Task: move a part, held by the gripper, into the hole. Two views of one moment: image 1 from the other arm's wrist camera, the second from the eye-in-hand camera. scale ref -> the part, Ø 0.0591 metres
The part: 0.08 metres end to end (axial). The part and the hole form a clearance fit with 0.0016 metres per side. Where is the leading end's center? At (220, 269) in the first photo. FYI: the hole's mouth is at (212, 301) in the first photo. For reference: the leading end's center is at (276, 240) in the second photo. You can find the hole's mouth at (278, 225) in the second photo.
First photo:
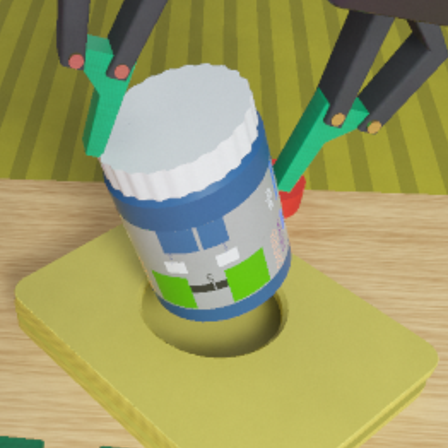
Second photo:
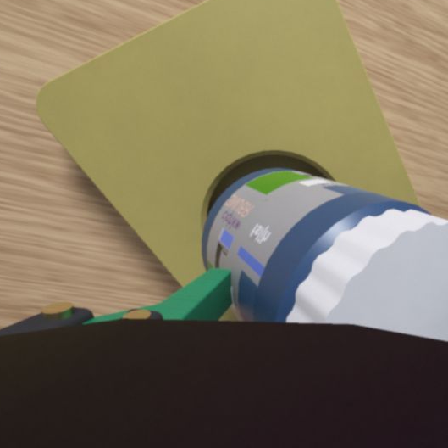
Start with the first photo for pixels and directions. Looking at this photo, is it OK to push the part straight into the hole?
Not yet. Tilt the part's back end 19 deg right and 8 deg away from the camera, pivoting on its leading end. Shift the part 1 mm left and 2 mm toward the camera. Then guide it straight in.
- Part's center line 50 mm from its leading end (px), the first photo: (191, 182)
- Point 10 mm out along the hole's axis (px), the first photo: (215, 285)
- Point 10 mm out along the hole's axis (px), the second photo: (280, 231)
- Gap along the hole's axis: 17 mm
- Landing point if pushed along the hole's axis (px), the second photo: (274, 229)
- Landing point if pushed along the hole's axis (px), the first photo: (215, 298)
